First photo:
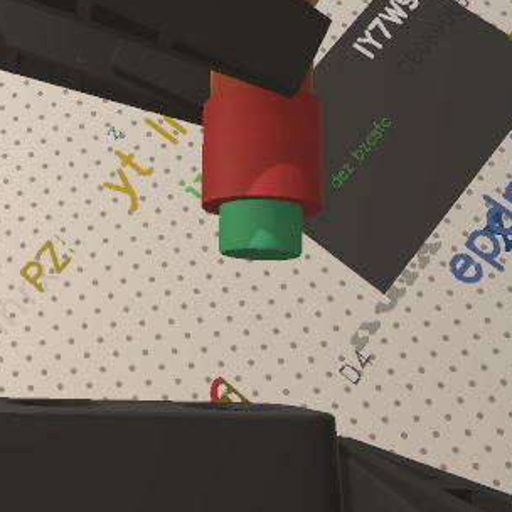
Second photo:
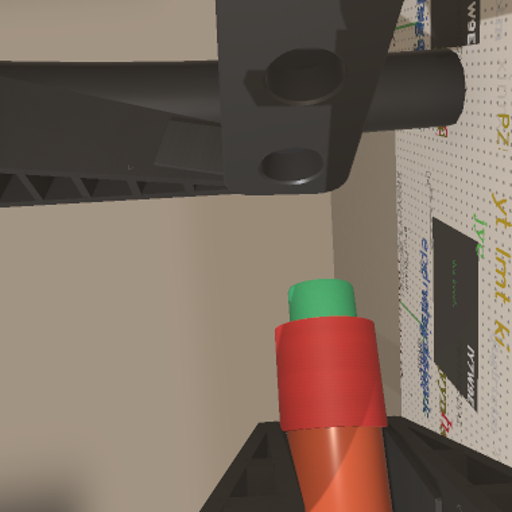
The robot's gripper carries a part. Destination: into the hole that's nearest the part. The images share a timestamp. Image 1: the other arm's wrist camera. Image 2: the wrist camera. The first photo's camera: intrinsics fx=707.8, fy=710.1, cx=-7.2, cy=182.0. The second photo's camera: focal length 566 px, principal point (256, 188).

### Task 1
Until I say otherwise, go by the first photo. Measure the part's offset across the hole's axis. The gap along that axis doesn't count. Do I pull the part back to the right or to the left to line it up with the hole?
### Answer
left
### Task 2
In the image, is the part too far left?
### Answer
No
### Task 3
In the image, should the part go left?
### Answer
Yes
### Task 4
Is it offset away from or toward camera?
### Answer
Away
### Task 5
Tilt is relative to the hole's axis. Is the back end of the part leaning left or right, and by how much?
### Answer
Right, 4°
